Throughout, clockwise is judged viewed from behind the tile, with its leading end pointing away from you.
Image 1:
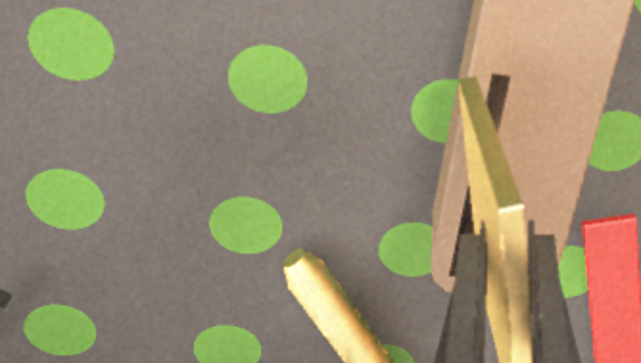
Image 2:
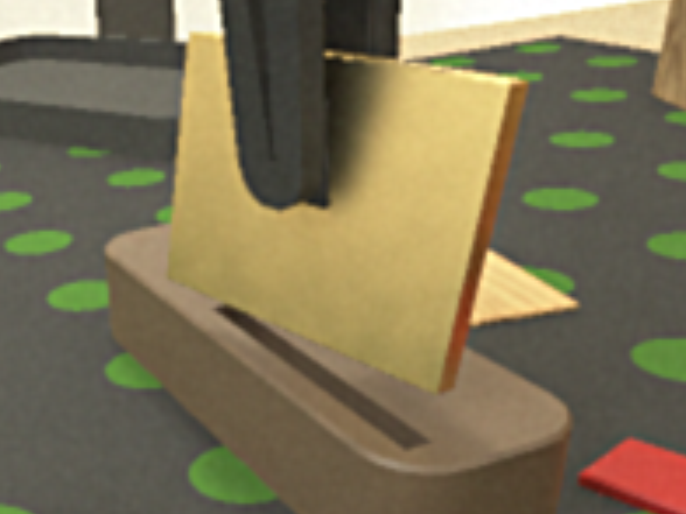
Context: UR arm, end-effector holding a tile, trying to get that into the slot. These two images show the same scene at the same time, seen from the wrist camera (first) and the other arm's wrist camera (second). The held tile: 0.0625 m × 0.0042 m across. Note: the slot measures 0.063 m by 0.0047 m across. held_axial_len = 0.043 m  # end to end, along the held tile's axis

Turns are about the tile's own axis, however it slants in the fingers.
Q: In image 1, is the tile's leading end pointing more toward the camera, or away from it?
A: away

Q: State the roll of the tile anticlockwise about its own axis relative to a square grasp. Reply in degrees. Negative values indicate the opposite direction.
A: 4

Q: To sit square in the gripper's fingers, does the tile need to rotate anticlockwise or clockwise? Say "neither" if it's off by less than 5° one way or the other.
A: neither
